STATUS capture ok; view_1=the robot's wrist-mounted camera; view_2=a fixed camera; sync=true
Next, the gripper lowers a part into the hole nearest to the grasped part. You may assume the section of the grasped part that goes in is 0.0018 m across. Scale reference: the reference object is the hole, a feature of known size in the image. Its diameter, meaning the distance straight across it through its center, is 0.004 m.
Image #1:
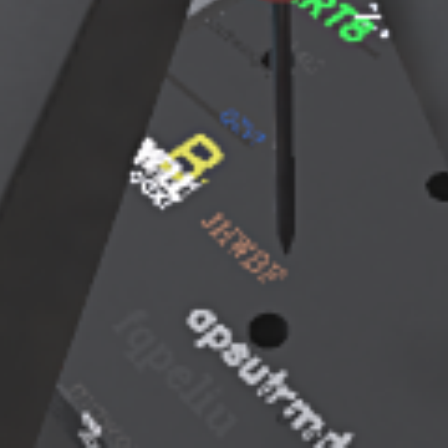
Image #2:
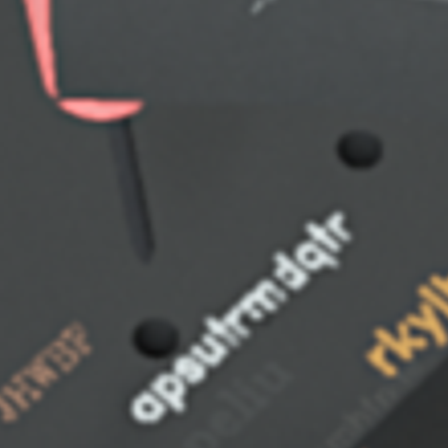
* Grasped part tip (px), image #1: (286, 254)
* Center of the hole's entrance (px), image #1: (268, 330)
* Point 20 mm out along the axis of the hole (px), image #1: (265, 176)
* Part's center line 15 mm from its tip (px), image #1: (282, 120)
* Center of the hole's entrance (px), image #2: (156, 338)
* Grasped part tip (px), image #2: (147, 263)
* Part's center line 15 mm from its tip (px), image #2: (127, 170)
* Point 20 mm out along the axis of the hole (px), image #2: (161, 213)
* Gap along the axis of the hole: 0.92 cm
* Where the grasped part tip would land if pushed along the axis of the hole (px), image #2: (144, 320)
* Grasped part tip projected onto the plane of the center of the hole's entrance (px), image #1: (287, 323)
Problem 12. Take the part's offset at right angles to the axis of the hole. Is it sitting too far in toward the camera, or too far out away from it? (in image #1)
Too far out away from it
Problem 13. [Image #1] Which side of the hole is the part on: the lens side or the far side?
the far side
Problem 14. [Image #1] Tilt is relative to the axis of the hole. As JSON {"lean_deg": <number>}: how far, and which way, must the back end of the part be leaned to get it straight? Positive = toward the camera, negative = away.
{"lean_deg": 7}
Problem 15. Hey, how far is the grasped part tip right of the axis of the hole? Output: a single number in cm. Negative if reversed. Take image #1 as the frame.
0.18
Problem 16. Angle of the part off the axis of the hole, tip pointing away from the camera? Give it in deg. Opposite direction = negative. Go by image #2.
1
